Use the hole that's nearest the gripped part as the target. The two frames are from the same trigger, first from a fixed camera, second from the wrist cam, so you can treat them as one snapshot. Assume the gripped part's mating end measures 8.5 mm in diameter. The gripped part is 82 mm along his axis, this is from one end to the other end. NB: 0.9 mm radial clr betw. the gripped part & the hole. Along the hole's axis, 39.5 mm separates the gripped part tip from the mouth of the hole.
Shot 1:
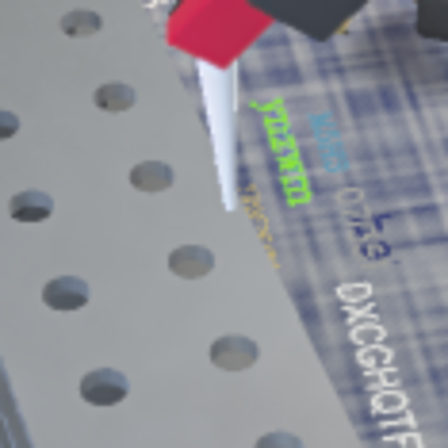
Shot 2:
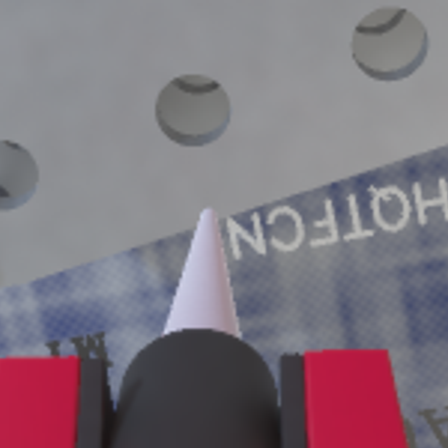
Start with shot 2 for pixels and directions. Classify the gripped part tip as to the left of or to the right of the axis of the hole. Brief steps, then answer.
Tip at x=208, y=215, hole at x=193, y=110
Gap along the axis ≈ 39.5 mm
Pushed straight in, it lands at x=213, y=109
Its miss has a component of 20.5 px right
Scale that way ≈ 7.33 px/mm
Offset = 20.5 / 7.33 = 2.8 mm
Final answer: Right
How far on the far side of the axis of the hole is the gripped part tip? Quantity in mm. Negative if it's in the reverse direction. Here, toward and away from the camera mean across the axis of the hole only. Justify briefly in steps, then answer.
Shot 2: tip at x=208, y=215, hole at x=193, y=110
Shot 1: tip at x=230, y=207, hole at x=233, y=352
Let g be the gap along the axis, d the offset away from shot 2's camera, and s the offset to the right in shot 2
s ≈ 2.8 mm
In shot 2 it looks 11.4 mm out along the axis: 0.3 g + 0.95 d - 0.02 s = 11.4
In shot 1 it looks 28.5 mm out along the axis: 0.67 g - 0.07 d + 0.74 s = 28.5
Solving: g = 39.4 mm, d = -0.4 mm
Final answer: -0.4
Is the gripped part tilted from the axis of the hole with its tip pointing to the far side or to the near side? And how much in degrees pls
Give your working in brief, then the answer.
If it were straight, the gripped part would be seen about 21° from end-on
It's seen about 19° from end-on
Its rear end leans 21 - 19 = 2° to the near side, so its tip points to the far side
Final answer: 2° to the far side
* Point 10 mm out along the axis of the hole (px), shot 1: x=233, y=320
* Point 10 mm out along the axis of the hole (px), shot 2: x=191, y=133
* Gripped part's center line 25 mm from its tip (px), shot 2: x=204, y=299
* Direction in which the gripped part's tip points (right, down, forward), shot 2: [0.00, -0.26, 0.97]
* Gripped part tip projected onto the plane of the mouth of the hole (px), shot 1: x=233, y=342
